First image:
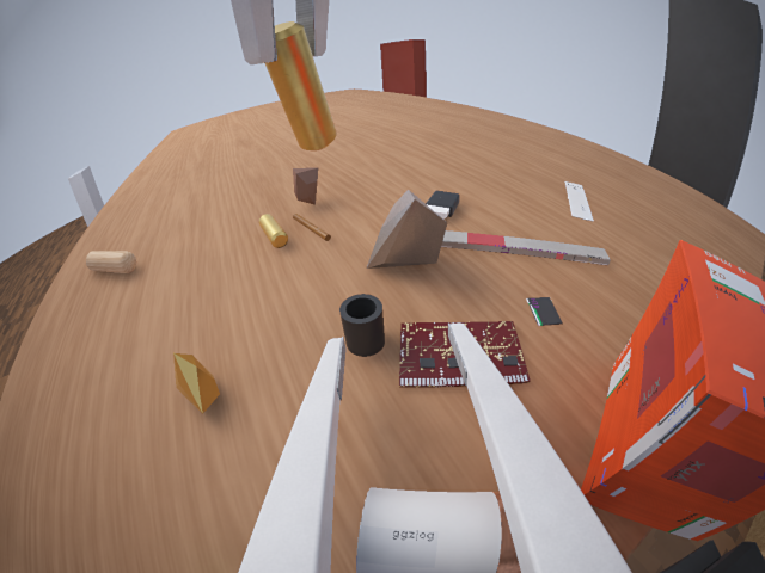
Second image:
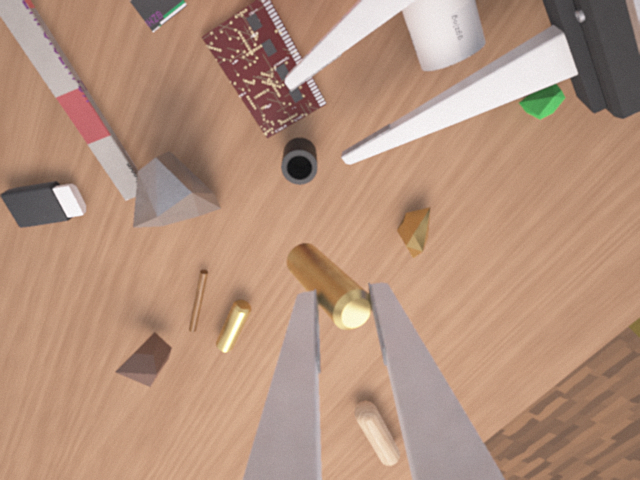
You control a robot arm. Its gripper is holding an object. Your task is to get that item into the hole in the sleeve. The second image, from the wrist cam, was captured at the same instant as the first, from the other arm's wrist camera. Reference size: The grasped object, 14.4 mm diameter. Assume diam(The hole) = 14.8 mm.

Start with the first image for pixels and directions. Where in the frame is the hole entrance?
x=360, y=307
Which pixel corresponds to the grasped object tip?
x=319, y=141
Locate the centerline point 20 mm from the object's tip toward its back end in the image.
x=302, y=97
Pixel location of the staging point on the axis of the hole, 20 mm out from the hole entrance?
x=356, y=274
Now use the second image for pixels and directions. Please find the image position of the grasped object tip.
x=301, y=257
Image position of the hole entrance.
x=299, y=167
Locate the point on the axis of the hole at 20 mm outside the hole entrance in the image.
x=298, y=181
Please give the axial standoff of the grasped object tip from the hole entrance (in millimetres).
79.1
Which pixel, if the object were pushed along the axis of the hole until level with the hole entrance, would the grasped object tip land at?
x=302, y=182
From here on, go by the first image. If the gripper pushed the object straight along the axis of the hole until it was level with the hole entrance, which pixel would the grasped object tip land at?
x=344, y=303
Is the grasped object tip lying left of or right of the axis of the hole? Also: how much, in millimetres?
7.6 mm left
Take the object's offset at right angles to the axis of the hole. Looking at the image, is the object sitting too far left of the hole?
Yes
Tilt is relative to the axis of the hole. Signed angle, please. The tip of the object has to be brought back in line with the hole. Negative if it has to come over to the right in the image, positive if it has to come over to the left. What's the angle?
9°
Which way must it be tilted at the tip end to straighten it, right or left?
left
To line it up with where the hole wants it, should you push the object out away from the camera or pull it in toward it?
Pull in
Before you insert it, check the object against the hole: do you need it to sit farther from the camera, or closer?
Closer
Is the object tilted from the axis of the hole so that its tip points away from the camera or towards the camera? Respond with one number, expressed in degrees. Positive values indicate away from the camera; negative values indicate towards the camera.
23
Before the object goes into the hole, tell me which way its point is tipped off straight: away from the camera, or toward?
Away
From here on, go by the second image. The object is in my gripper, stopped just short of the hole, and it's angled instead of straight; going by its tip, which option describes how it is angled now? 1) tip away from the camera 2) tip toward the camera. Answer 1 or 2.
1
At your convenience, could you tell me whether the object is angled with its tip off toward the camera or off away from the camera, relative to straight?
Away
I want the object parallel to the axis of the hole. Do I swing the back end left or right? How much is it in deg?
22° left
